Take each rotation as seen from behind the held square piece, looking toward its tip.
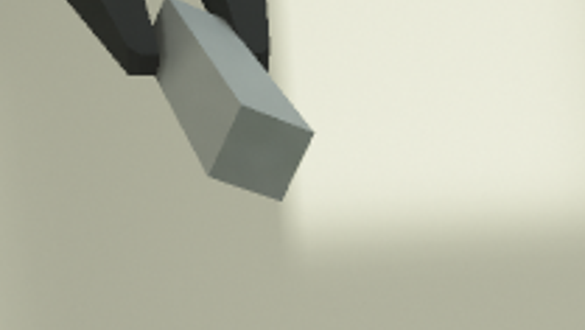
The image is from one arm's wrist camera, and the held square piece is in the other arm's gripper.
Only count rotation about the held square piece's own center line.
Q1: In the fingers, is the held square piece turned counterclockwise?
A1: Yes
